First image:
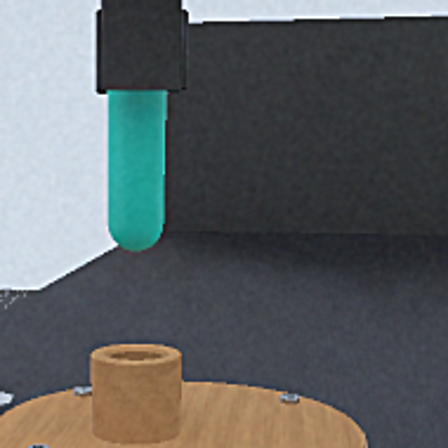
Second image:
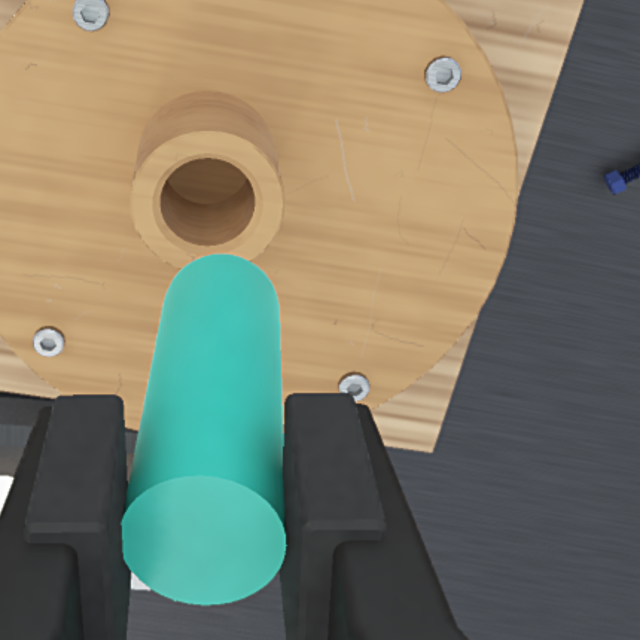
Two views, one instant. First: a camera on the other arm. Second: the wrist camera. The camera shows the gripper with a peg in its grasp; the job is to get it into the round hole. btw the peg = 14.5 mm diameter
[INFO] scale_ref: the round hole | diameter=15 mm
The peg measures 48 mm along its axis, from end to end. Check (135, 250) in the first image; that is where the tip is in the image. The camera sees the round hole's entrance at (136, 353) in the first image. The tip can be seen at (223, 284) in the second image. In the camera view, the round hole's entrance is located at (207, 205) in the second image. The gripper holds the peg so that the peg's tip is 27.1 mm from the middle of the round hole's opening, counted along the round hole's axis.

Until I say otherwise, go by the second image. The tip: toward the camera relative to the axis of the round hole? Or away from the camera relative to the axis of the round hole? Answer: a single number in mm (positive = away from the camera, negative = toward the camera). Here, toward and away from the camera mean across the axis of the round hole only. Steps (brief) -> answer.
The second image: tip at (223, 284), round hole at (207, 205)
The first image: tip at (135, 250), round hole at (136, 353)
Let g be the gap along the axis, d the offset away from the second image's camera, and s the offset to the right in the second image
s ≈ 1.9 mm
In the second image it looks 10.4 mm out along the axis: 0.39 g + 0.92 d - 0.01 s = 10.4
In the first image it looks 26.9 mm out along the axis: 0.98 g + 0.02 d + 0.22 s = 26.9
Solving: g = 27.0 mm, d = -0.1 mm
Final answer: -0.1
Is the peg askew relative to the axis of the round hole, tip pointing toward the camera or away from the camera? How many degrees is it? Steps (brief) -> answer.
Tip at (223, 284)
30 mm back along its center line: (212, 421)
If it were straight, that would be at (229, 419)
The difference has a component of 2.1 px away from the camera
At about 8.07 px/mm, that's 2.1 / 8.07 = 0.3 mm
Its rear end leans asin(0.3 / 30) = 1° that way, so its tip points toward the camera
Final answer: 1° toward
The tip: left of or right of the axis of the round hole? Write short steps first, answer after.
Tip at (223, 284), round hole at (207, 205)
Gap along the axis ≈ 27.1 mm
Pushed straight in, it lands at (219, 204)
Its miss has a component of 12.0 px right
Scale that way ≈ 6.41 px/mm
Offset = 12.0 / 6.41 = 1.9 mm
Final answer: Right
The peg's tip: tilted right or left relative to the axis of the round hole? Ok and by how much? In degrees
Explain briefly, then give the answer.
Tip at (223, 284)
30 mm back along its center line: (212, 421)
If it were straight, that would be at (229, 419)
The difference has a component of 17.8 px left
At about 9.72 px/mm, that's 17.8 / 9.72 = 1.8 mm
Its rear end leans asin(1.8 / 30) = 3° that way, so its tip points right
Final answer: 3° right
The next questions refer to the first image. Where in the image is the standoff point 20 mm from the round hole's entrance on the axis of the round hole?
(136, 278)
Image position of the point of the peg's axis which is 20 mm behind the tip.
(136, 172)
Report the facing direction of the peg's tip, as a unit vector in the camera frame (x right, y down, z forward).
[-0.01, 0.94, 0.33]
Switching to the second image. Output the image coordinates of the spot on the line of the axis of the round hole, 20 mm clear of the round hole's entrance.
(208, 262)
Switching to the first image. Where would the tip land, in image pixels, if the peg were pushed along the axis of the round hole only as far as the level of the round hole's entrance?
(135, 351)
